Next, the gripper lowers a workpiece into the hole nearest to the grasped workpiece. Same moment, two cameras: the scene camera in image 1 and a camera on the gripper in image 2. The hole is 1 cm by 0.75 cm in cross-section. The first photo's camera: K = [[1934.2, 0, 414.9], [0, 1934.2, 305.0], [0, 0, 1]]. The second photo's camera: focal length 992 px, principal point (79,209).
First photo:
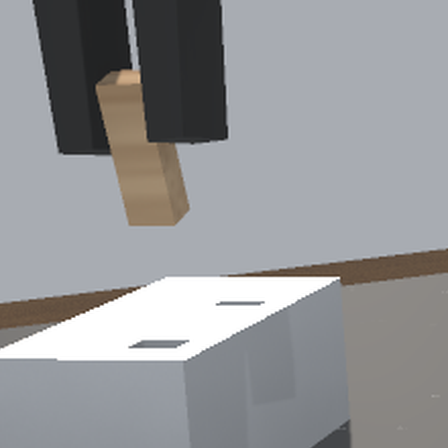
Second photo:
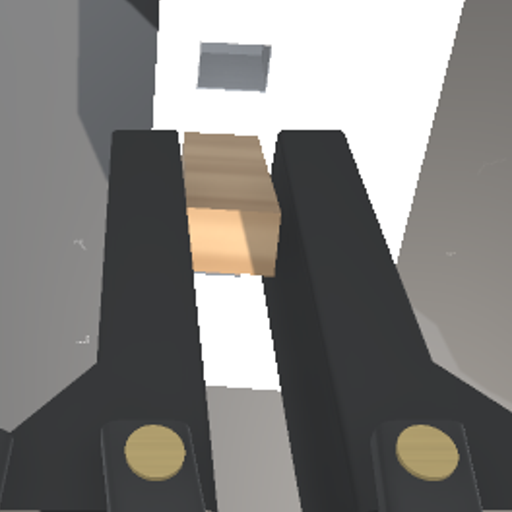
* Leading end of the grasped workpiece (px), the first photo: (159,217)
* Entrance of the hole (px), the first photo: (157,344)
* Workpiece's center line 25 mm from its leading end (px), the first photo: (130,91)
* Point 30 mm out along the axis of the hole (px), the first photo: (143,185)
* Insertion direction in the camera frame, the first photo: [0.06, 0.98, 0.19]
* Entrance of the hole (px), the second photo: (233,67)
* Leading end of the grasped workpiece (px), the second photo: (218,159)
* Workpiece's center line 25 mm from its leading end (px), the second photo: (229,232)
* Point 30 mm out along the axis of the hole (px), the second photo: (239,185)
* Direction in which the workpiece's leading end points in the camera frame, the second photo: [0.09, -0.35, 0.93]
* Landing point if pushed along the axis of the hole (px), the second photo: (216,68)
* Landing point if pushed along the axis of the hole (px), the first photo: (170,343)

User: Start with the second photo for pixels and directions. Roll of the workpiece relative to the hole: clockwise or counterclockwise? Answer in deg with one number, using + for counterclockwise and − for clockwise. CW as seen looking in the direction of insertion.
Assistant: 0

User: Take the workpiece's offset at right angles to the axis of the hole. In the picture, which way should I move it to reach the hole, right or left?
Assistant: right

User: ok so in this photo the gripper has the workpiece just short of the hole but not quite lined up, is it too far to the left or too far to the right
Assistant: too far to the left

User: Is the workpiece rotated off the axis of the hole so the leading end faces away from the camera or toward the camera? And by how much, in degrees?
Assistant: Away, 16°

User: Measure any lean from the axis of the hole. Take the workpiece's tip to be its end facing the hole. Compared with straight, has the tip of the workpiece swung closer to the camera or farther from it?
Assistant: farther

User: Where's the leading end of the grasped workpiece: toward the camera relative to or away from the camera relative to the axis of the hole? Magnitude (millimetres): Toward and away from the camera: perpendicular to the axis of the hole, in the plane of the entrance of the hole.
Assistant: 0 mm

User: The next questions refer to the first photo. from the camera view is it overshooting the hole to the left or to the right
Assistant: to the right
